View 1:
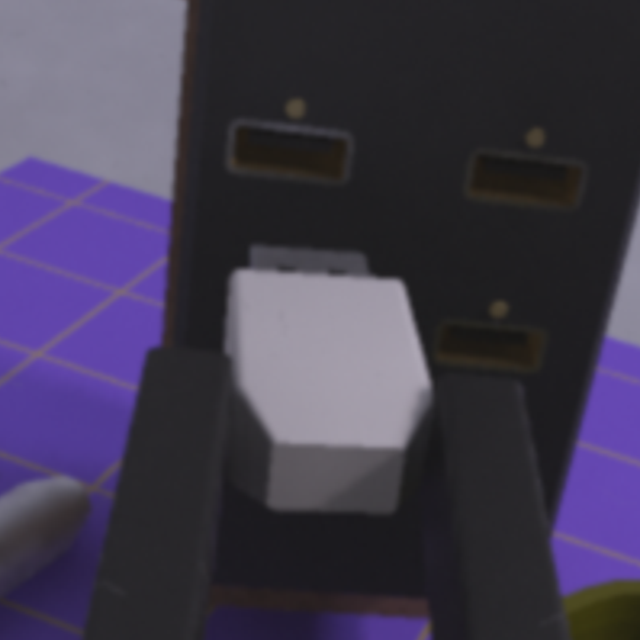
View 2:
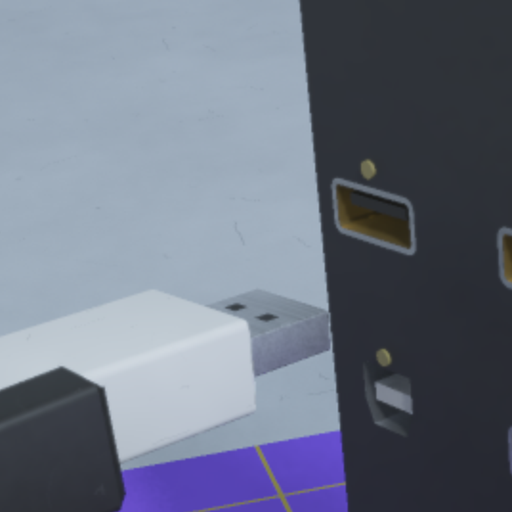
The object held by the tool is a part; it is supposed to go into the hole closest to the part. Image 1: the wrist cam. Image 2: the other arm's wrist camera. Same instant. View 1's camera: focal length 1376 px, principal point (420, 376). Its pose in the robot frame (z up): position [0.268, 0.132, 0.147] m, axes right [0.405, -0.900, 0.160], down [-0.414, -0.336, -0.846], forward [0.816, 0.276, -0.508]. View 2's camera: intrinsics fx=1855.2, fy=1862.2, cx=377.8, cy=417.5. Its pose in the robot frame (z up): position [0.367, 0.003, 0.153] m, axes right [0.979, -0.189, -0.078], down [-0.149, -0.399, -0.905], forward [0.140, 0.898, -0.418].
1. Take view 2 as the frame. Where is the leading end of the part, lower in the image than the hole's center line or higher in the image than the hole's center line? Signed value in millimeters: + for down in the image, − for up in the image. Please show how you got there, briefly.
Leading end at (294, 318), hole at (373, 215)
Gap along the axis ≈ 13.9 mm
Pushed straight in, it lands at (392, 281)
Its miss has a component of 68.4 px down in the image
Scale that way ≈ 9.04 px/mm
Offset = 68.4 / 9.04 = 7.6 mm
So: 7.6
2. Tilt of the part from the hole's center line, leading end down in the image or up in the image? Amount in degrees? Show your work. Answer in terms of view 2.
Leading end at (294, 318)
20 mm back along its center line: (142, 370)
If it were straight, that would be at (139, 376)
The difference has a component of 4.5 px up in the image
At about 9.92 px/mm, that's 4.5 / 9.92 = 0.5 mm
Its tail end leans asin(0.5 / 20) = 1° that way, so its leading end points down in the image
So: 1° down
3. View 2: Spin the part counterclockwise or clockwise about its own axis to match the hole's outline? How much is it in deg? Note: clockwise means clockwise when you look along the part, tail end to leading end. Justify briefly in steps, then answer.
Across its leading end, its midline runs from (292, 298) to (296, 338)
Matched to the hole, that would run from (293, 298) to (295, 338)
So it's rolled about 1° counterclockwise
So: 1° clockwise
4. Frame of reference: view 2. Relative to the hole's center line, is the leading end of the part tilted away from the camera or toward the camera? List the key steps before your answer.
If it were straight, the part would be seen about 57° from end-on
It's seen about 54° from end-on
Its tail end leans 57 - 54 = 3° toward the camera, so its leading end points away from the camera
So: away
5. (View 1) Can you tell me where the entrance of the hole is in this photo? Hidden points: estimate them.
(290, 152)
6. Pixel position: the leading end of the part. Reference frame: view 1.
(306, 268)
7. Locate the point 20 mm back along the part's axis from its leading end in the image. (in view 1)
(318, 357)
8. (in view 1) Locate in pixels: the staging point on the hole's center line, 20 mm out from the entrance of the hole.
(290, 229)
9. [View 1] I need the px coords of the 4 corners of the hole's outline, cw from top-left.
(235, 124), (348, 138), (342, 180), (231, 167)
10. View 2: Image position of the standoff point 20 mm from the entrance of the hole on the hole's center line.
(227, 266)
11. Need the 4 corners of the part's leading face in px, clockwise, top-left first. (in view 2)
(257, 287), (329, 309), (332, 350), (261, 326)
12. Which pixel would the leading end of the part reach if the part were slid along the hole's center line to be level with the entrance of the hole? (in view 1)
(304, 213)
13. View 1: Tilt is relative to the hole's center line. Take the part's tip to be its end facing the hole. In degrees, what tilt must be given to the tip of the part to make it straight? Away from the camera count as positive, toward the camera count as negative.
-2°
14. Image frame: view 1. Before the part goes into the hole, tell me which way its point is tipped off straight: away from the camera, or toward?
Away
